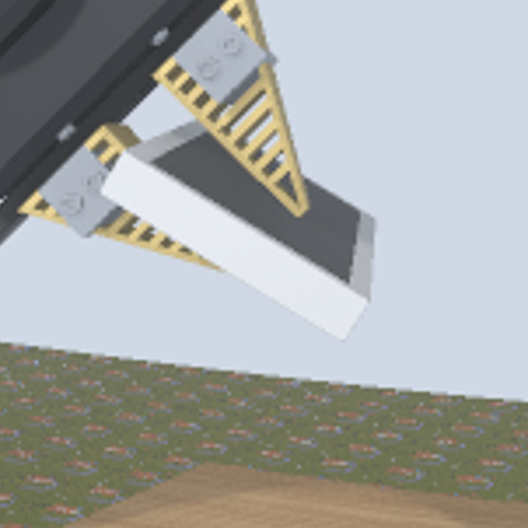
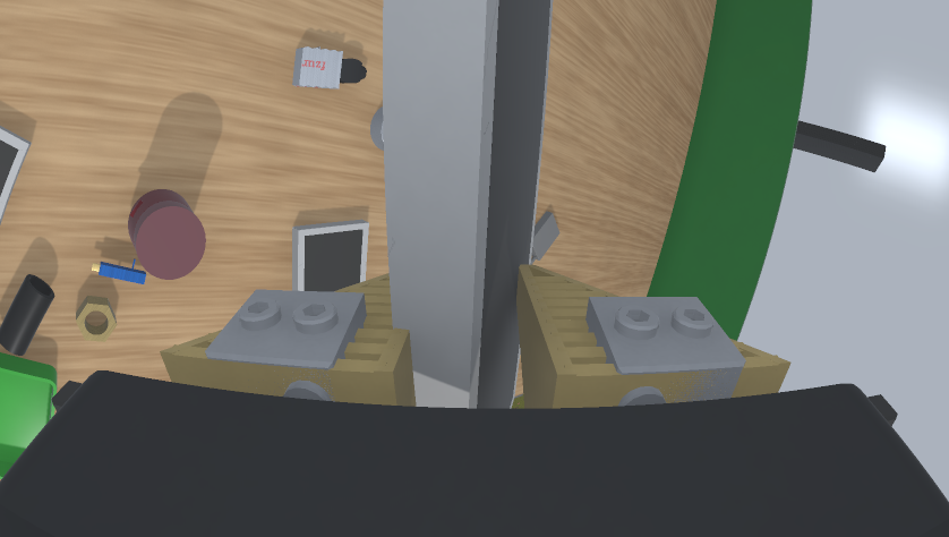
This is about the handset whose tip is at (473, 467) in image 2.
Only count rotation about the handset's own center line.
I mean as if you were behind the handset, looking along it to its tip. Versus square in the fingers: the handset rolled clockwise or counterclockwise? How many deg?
clockwise, 14°
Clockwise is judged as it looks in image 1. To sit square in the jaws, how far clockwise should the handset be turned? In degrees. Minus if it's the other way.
14
